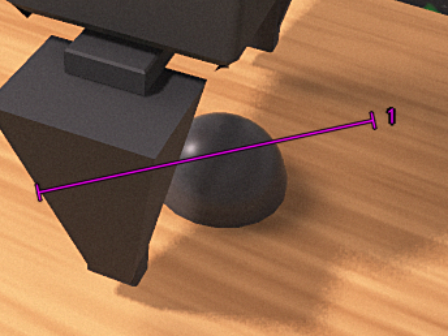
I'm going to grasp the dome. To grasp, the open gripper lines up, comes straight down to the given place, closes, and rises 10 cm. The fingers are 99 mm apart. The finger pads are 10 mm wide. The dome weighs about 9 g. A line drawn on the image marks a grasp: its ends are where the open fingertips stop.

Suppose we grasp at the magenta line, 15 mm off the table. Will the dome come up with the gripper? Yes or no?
No
